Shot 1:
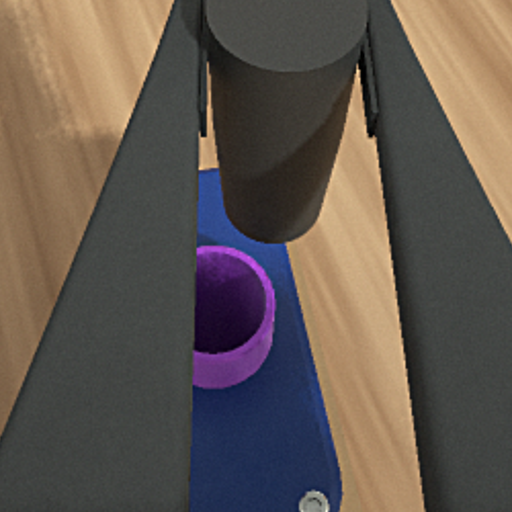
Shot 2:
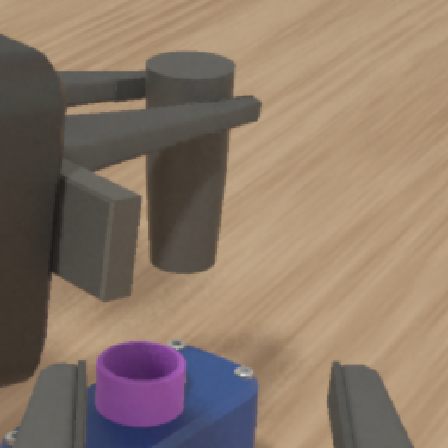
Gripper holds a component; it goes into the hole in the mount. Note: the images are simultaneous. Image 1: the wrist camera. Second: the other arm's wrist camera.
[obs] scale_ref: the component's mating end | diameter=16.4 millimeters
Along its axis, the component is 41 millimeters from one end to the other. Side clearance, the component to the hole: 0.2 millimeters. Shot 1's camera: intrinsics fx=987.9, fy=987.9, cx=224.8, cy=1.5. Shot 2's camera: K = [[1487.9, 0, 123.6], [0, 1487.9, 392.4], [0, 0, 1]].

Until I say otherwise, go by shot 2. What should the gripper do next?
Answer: Move the component 8.1 mm left and 4.0 mm to the far side. Then push it straight in.
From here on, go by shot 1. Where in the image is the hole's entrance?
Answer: (213, 301)
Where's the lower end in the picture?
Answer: (272, 198)
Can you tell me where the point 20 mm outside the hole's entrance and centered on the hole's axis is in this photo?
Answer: (212, 242)
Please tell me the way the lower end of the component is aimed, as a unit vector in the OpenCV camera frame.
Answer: [0.00, 0.65, 0.76]
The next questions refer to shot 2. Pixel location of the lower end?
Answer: (182, 259)
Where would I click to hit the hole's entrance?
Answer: (141, 361)
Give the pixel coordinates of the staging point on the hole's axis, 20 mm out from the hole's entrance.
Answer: (143, 278)
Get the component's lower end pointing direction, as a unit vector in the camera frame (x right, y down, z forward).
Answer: [-0.02, 0.86, 0.50]
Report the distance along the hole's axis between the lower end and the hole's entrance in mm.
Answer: 26.4 mm
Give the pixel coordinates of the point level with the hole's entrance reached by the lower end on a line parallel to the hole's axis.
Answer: (178, 371)
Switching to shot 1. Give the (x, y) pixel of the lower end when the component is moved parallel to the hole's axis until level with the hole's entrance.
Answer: (266, 281)
